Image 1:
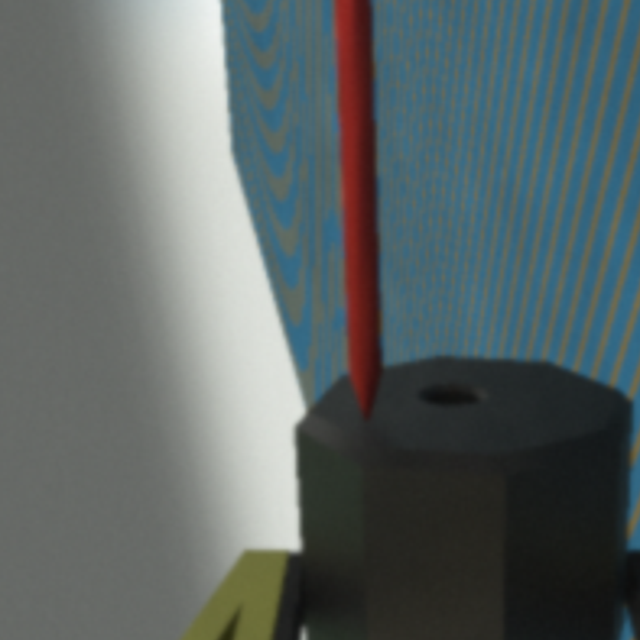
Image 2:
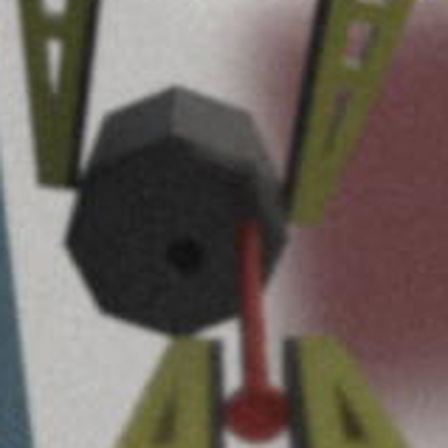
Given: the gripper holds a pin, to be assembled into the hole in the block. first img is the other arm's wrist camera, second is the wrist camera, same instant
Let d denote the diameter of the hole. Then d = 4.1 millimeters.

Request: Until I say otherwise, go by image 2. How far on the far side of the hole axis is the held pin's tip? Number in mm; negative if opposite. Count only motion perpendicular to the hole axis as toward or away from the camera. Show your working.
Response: Image 2: tip at (245, 217), hole at (183, 258)
Image 1: tip at (367, 420), hole at (452, 394)
Let g be the gap along the axis, d the offset away from image 2's camera, and s the offset to the right in image 2
s ≈ 6.8 mm
In image 2 it looks -4.7 mm out along the axis: 0.41 g + 0.91 d - 0.05 s = -4.7
In image 1 it looks -1.7 mm out along the axis: 0.95 g + 0.31 d - 0.05 s = -1.7
Solving: g = 0.2 mm, d = -4.9 mm
Final answer: -4.9

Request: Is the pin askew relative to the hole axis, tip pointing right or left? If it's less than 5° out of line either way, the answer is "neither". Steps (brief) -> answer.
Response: Tip at (245, 217)
30 mm back along its center line: (253, 350)
If it were straight, that would be at (253, 350)
The difference has a component of 0.0 px left
At about 11.52 px/mm, that's 0.0 / 11.52 = 0.0 mm
Its tail end leans asin(0.0 / 30) = 0° that way
Final answer: neither

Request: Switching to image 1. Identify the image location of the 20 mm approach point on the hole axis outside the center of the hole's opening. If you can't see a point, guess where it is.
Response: (449, 111)

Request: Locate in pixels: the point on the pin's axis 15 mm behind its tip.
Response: (360, 201)

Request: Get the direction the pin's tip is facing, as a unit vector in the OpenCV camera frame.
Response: [0.01, 0.92, 0.39]

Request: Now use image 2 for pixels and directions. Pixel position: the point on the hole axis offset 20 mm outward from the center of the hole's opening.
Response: (178, 344)

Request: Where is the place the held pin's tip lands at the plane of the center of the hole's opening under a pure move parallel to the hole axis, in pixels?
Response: (245, 217)

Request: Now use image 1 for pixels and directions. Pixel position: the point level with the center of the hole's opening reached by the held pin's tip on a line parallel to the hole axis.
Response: (367, 422)

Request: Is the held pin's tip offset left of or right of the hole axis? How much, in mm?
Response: 6.0 mm left

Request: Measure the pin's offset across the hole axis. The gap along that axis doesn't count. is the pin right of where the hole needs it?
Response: no
